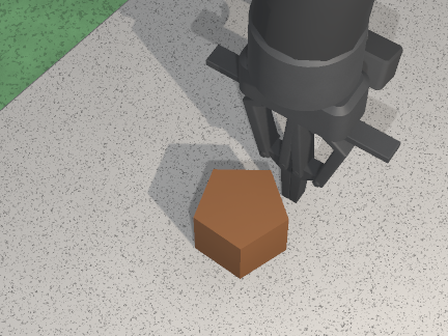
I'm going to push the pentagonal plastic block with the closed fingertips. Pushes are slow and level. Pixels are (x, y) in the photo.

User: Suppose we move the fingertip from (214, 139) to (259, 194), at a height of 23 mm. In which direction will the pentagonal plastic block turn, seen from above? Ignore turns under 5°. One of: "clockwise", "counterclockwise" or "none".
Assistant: clockwise
